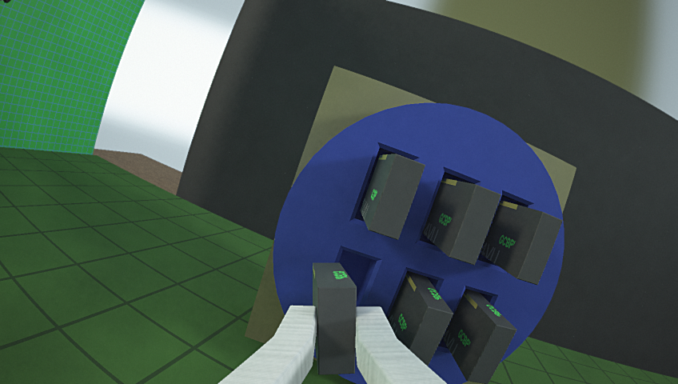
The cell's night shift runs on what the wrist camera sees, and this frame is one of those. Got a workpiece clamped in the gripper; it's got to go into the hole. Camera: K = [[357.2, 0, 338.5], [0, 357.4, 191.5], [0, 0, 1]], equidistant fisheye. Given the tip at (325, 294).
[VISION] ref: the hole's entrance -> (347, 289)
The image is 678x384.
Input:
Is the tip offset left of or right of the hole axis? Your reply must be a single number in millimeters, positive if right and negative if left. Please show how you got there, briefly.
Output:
Tip at (325, 294), hole at (347, 289)
Gap along the axis ≈ 13.4 mm
Pushed straight in, it lands at (326, 285)
Its miss has a component of 21.1 px left
Scale that way ≈ 1.99 px/mm
Offset = 21.1 / 1.99 = 10.6 mm
Answer: -10.6
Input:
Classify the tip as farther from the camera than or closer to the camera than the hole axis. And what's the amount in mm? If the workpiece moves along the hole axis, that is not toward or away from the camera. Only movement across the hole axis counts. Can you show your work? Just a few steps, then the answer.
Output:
Tip at (325, 294), hole at (347, 289)
Gap along the axis ≈ 13.4 mm
Pushed straight in, it lands at (326, 285)
Its miss has a component of 3.9 px closer to the camera
Scale that way ≈ 1.84 px/mm
Offset = 3.9 / 1.84 = 2.1 mm
Answer: Closer, 2.1 mm
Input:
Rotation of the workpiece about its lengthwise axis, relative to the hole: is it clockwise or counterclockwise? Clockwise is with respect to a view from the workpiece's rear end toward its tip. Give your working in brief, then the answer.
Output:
Across its tip, its midline runs from (312, 295) to (339, 294)
Matched to the hole, that would run from (313, 291) to (338, 298)
So it's rolled about 18° counterclockwise
Answer: Counterclockwise
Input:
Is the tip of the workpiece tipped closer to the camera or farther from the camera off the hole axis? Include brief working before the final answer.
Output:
If it were straight, the workpiece would be seen about 22° from end-on
It's seen about 14° from end-on
Its rear end leans 22 - 14 = 8° closer to the camera, so its tip points farther from the camera
Answer: Farther
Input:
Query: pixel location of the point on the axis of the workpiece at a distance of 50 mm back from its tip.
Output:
(336, 330)
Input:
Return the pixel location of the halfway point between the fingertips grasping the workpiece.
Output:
(335, 320)
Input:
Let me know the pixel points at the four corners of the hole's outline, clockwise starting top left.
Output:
(343, 250), (377, 261), (352, 324), (319, 314)
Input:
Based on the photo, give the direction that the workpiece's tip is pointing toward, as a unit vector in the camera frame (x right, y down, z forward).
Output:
[-0.10, 0.05, 0.99]
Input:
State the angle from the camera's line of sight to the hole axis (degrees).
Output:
21°
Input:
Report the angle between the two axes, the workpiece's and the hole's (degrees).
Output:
10°
